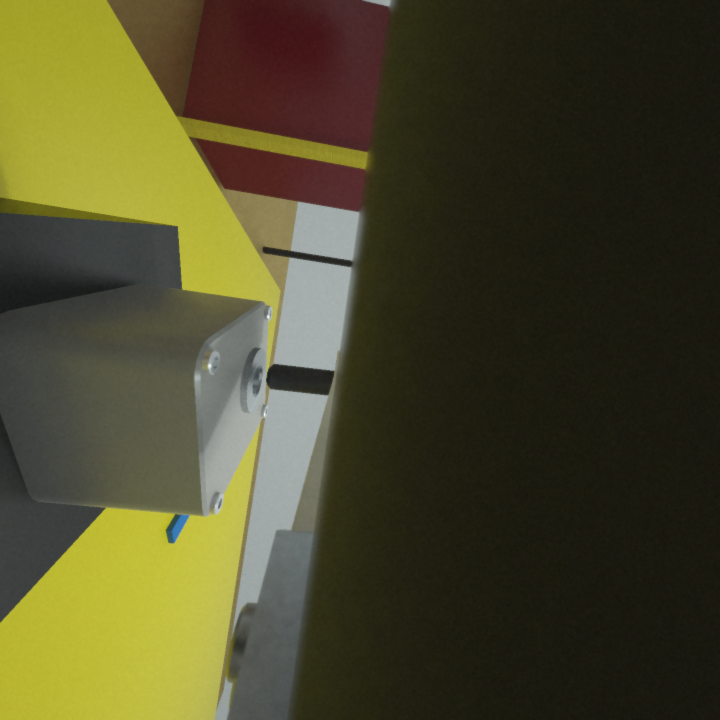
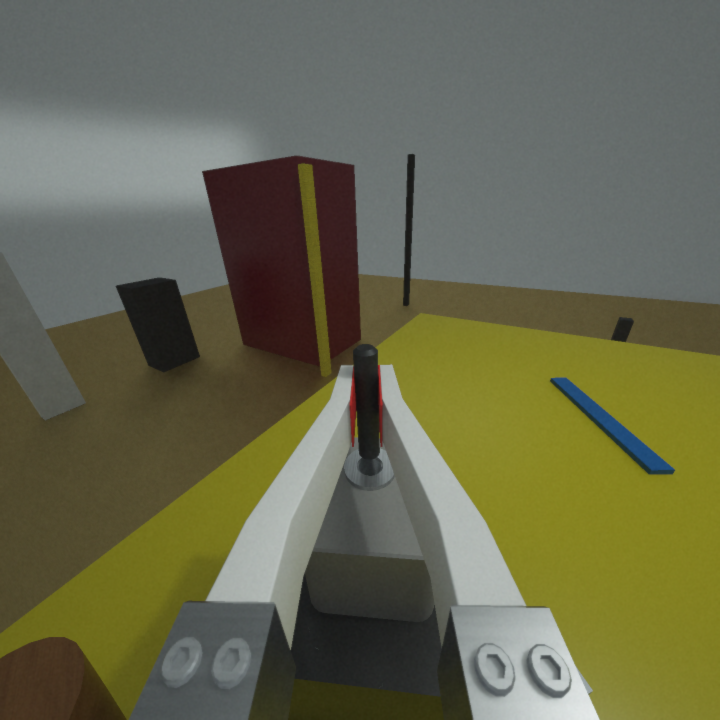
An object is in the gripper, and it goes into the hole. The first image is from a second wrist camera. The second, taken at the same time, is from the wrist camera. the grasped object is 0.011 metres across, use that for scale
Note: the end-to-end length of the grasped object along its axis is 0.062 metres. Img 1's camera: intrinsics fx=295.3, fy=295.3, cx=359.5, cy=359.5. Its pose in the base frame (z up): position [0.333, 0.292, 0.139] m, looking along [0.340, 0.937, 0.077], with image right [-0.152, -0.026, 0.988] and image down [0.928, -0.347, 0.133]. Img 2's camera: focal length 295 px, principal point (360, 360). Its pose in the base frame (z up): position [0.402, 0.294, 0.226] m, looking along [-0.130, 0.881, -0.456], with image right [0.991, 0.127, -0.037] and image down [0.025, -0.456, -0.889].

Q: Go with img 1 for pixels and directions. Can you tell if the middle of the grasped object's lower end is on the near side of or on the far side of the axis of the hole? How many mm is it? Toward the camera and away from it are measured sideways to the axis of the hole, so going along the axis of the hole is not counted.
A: Far side, 3.7 mm
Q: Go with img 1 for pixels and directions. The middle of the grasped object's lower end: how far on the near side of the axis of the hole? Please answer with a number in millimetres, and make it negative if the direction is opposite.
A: -3.7
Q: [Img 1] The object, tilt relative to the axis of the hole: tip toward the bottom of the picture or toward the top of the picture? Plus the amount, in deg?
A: Down, 1°
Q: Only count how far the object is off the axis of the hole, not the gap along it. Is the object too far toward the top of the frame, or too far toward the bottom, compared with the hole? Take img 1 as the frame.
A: Too far toward the top
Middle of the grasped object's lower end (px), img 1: (268, 375)
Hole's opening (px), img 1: (257, 380)
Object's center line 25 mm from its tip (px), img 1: (327, 382)
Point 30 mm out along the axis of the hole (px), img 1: (330, 389)
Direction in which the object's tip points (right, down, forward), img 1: [-0.99, -0.12, -0.09]
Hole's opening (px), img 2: (369, 465)
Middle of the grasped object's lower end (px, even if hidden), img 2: (369, 454)
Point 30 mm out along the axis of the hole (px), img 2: (368, 419)
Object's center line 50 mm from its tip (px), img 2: (366, 370)
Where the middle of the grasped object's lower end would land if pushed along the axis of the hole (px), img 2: (369, 458)
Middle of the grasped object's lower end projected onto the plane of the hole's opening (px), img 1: (261, 375)
